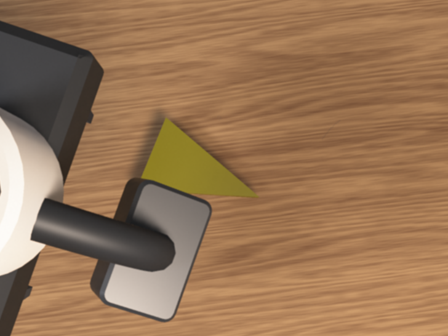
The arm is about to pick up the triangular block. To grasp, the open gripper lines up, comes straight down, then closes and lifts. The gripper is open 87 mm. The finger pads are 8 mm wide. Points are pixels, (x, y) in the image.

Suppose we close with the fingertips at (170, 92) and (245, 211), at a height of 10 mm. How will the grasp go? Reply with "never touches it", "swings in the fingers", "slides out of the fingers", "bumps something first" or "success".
success
